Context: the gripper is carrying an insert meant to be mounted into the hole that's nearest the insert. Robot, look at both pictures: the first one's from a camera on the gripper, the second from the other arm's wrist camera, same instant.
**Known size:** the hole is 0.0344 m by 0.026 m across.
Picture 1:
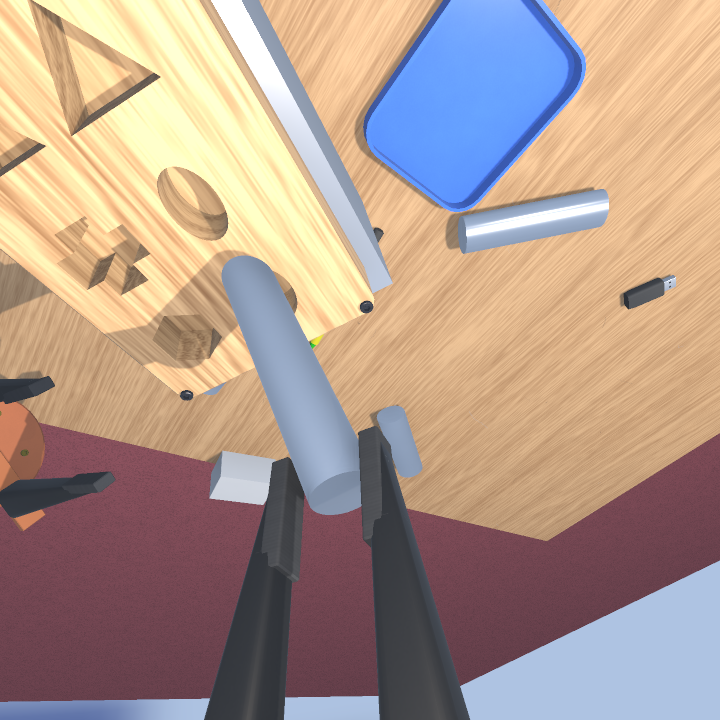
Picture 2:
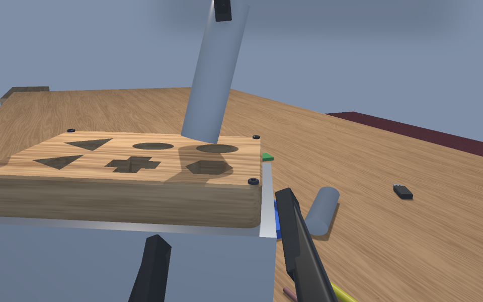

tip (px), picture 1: (249, 281)
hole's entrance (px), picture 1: (267, 297)
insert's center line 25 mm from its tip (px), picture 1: (266, 317)
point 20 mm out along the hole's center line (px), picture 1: (267, 322)
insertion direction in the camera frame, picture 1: [-0.16, -0.67, 0.72]
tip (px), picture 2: (198, 139)
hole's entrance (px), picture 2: (217, 148)
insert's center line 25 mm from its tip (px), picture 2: (206, 109)
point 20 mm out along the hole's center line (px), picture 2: (217, 124)
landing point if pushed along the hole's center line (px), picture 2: (199, 147)
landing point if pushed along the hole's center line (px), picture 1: (250, 272)
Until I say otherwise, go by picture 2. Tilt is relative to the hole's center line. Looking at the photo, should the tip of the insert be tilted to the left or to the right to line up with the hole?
To the right.
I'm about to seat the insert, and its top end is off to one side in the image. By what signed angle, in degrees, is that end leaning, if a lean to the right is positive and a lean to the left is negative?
13°
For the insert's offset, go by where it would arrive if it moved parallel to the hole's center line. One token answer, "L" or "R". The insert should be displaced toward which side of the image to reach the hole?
R
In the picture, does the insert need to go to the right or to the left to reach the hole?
It needs to go to the right.
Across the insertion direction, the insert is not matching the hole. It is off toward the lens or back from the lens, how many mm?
Back from the lens, 3 mm.
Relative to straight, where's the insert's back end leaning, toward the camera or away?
It's leaning away from the camera.
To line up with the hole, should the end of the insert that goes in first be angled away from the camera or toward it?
away
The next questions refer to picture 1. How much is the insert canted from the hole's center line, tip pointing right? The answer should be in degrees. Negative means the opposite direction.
-16
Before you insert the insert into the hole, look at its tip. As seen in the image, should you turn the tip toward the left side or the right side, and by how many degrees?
The right side, 16 degrees
